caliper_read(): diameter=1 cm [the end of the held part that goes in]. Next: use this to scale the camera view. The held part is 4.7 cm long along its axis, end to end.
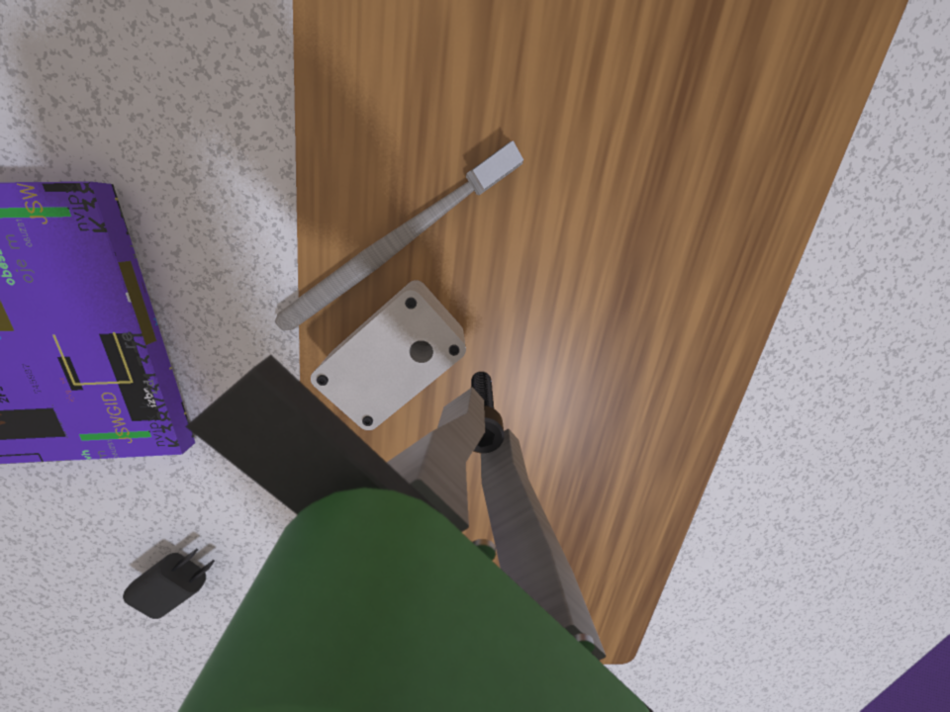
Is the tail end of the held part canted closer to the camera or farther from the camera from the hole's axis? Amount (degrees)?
farther, 2°

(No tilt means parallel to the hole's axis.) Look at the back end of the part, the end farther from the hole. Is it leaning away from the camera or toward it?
Away

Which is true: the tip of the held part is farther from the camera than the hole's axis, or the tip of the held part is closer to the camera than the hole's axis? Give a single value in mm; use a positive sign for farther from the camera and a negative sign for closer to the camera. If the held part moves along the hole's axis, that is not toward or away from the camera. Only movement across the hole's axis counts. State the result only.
14.2

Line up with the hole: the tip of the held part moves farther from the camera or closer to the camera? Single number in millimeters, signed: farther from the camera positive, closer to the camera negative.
-14.2

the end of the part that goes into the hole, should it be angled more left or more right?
left

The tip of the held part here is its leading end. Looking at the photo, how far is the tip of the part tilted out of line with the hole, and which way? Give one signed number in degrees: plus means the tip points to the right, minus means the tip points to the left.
4°
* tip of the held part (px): [481, 379]
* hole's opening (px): [421, 351]
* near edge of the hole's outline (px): [420, 340]
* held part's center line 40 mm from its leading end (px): [482, 426]
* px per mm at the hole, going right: 2.1
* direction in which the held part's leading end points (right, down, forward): [0.00, -0.38, 0.92]
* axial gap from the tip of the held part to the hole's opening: 3.0 mm
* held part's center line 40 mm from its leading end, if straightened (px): [490, 422]
